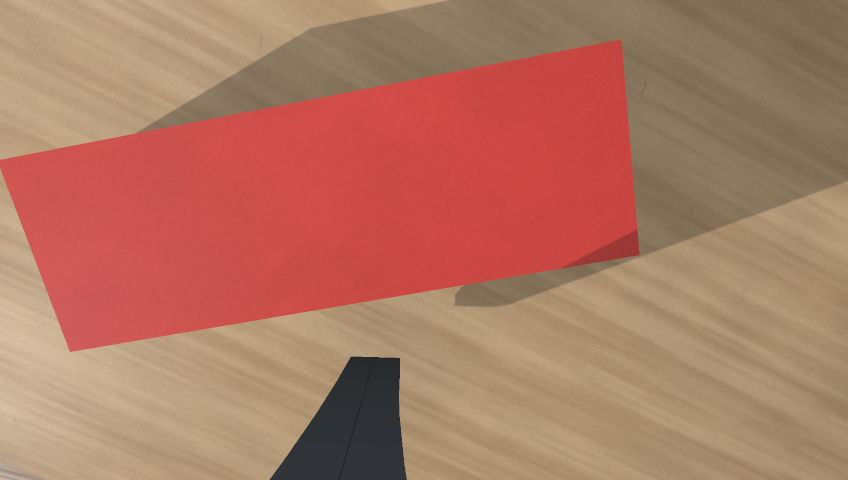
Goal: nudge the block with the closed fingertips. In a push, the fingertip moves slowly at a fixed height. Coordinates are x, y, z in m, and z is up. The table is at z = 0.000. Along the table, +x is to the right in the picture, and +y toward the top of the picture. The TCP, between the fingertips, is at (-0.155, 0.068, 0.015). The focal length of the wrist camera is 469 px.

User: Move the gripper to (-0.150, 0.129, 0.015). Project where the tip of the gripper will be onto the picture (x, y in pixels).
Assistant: (392, 145)

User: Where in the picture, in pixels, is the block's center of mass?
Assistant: (337, 198)

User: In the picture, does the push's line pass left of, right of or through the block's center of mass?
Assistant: Right of it

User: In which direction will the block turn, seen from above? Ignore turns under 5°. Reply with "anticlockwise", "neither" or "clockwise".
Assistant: anticlockwise

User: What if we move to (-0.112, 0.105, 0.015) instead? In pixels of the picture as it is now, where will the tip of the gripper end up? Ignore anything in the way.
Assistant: (536, 237)
